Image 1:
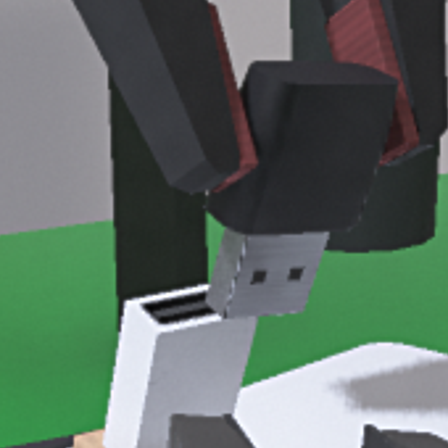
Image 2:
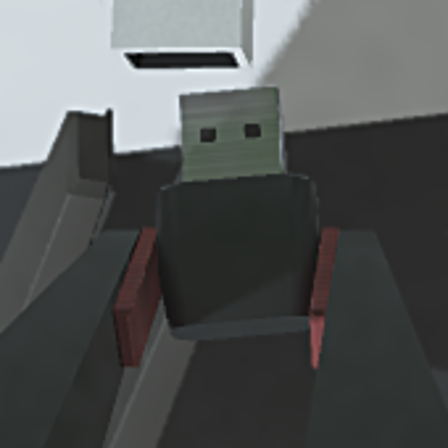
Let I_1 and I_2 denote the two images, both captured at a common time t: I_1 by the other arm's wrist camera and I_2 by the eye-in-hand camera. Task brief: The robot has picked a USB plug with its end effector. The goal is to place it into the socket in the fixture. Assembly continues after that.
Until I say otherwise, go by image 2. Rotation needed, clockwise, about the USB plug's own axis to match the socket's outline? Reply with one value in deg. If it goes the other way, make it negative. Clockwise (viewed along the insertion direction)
-2
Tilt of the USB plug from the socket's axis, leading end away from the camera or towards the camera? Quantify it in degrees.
3° away
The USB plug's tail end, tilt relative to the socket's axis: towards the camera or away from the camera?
towards
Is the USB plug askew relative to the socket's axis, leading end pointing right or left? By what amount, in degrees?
5° left
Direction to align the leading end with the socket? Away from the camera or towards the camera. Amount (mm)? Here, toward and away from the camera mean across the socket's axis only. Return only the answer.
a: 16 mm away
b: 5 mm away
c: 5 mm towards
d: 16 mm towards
c
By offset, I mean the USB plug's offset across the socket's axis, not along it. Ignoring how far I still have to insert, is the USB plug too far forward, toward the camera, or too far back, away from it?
It's too far back.
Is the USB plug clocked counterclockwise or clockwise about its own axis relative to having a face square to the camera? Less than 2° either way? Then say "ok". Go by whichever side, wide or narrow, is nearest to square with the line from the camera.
counterclockwise
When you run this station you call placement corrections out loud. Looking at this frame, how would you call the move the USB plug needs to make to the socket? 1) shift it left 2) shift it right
1
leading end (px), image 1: [253, 308]
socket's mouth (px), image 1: [192, 306]
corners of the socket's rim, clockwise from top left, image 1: [140, 305], [222, 288], [244, 307], [160, 325]
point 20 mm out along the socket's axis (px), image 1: [222, 160]
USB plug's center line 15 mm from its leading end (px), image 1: [288, 194]
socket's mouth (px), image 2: [182, 60]
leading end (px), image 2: [230, 95]
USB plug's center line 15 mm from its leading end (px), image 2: [237, 212]
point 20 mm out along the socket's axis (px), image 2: [175, 223]
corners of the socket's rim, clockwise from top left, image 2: [125, 53], [230, 51], [238, 67], [136, 68]
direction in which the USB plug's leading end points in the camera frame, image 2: [-0.09, -0.96, 0.25]
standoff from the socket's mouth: 2 mm
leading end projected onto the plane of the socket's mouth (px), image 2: [231, 77]
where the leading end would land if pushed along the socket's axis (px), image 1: [250, 324]
